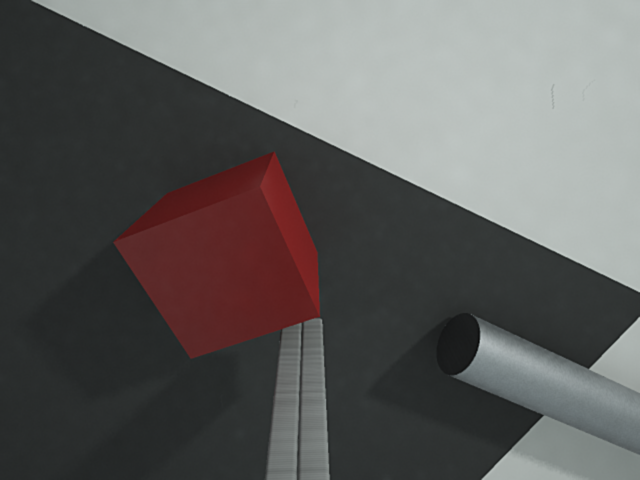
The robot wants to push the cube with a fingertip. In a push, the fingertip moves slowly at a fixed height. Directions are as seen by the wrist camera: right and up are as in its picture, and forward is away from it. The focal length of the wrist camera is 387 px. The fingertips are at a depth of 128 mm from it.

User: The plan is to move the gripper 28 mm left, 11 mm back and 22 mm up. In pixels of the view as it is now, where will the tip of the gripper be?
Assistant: [210, 287]

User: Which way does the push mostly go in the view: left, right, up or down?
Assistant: left

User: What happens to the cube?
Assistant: It slides, and turns clockwise by about 25° (seen from above).
